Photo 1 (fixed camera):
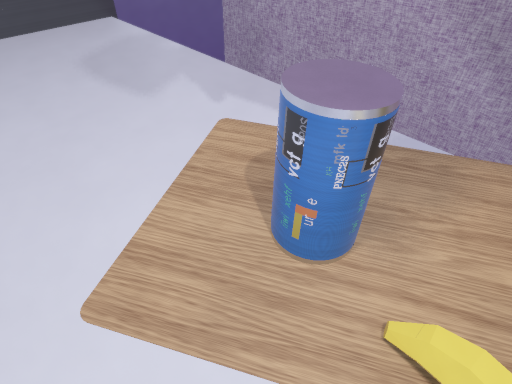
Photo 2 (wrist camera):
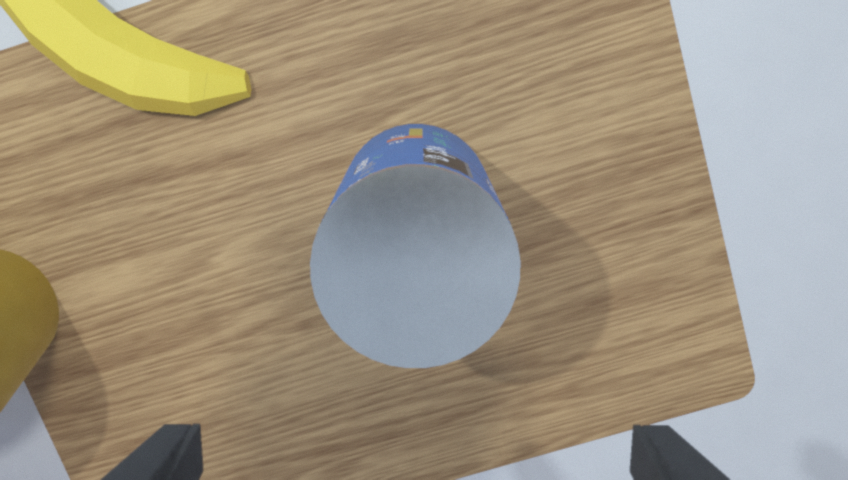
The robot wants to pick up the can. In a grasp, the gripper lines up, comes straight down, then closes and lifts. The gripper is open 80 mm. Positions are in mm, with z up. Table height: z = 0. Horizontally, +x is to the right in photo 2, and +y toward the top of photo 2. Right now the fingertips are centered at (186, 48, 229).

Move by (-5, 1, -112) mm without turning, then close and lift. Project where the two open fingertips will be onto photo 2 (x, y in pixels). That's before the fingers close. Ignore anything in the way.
(278, 269) and (528, 270)

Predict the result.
It's held firmly, and lifts cleanly.
